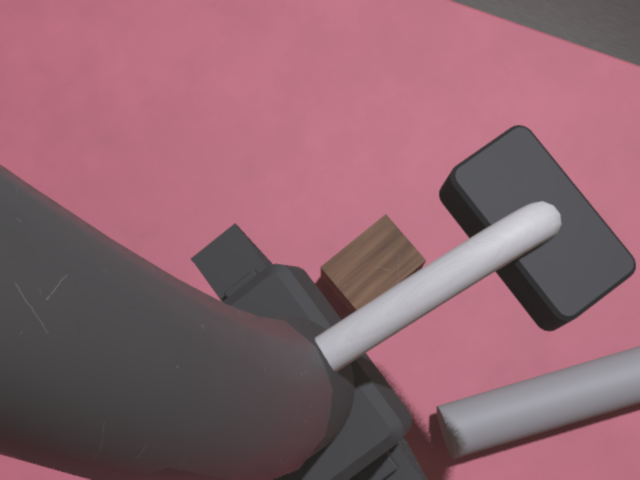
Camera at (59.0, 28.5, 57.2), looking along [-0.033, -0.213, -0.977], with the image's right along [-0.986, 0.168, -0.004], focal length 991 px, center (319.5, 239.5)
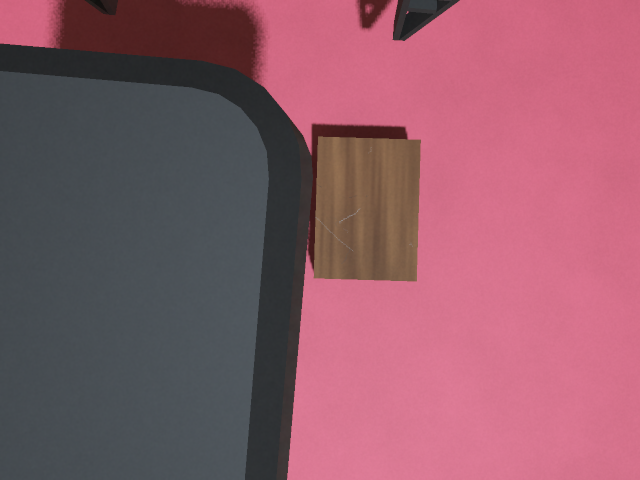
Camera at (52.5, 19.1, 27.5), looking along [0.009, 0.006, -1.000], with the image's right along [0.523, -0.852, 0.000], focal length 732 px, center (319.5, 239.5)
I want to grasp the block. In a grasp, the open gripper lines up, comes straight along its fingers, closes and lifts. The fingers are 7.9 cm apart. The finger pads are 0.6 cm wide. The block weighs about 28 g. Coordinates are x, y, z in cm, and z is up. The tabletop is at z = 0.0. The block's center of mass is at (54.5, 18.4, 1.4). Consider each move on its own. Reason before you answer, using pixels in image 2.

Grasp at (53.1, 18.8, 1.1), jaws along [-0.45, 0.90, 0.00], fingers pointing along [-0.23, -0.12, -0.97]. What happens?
Open fingertips: (228, 228) and (446, 248)
Their height above the table: 1.1 cm
Way in: clear.
The fingers overlap it by 1.8 cm from their tips.
Width at the pads: 3.5 cm
Once gripped, the pads press on it head-on.
Weight: about 28 g
Center of mass: (364, 211)
The pads can hold that.
Answer: It's held firmly, and lifts cleanly.

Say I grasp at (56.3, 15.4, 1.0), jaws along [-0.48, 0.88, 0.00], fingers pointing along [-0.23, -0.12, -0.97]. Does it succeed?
Open fingertips: (352, 207) and (569, 217)
Their height above the table: 1.0 cm
Way in: a finger hits the block at (355, 180).
Answer: No.

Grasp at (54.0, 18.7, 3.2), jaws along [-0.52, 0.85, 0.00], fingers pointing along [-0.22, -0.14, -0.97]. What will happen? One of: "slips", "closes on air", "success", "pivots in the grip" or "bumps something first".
Open fingertips: (237, 215) and (474, 215)
Their height above the table: 3.2 cm
Way in: clear.
Between the pads: nothing. They close 0.3 cm short of it.
Answer: closes on air
